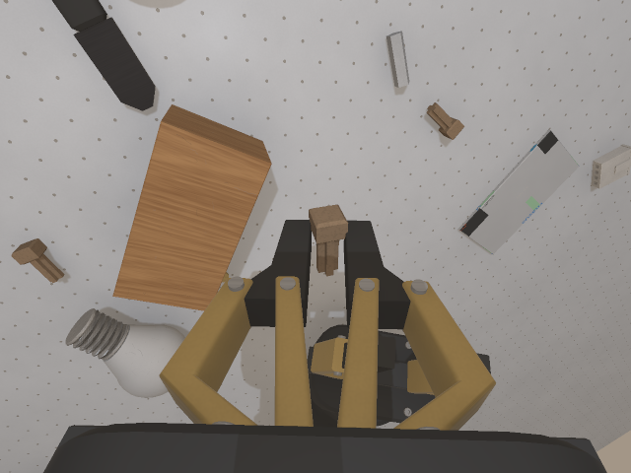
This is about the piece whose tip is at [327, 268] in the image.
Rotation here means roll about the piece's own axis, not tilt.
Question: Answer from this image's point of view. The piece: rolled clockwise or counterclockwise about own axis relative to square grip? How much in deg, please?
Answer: 16 deg counterclockwise
